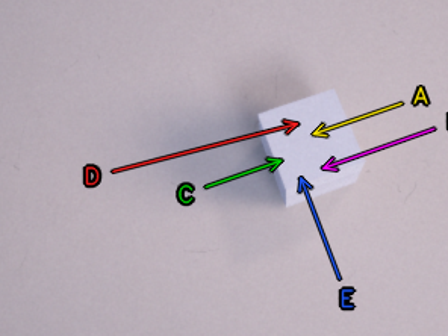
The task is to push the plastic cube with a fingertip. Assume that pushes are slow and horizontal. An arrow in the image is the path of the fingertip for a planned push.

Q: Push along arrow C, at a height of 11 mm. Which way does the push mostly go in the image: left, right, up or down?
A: right

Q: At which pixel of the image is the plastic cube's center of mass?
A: (309, 150)

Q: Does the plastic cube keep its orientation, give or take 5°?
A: Yes.
